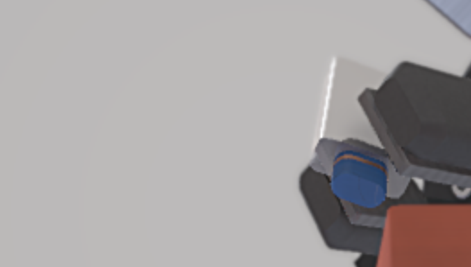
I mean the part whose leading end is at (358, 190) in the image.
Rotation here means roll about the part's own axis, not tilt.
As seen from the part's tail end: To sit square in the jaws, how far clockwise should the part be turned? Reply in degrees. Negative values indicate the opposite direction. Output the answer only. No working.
-16

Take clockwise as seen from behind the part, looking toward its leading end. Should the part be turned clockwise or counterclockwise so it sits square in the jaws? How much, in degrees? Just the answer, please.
16° counterclockwise

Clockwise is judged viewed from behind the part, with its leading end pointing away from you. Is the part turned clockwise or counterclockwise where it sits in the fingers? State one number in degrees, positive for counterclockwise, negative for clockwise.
-16

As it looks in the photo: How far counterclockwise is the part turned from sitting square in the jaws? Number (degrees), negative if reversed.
+16
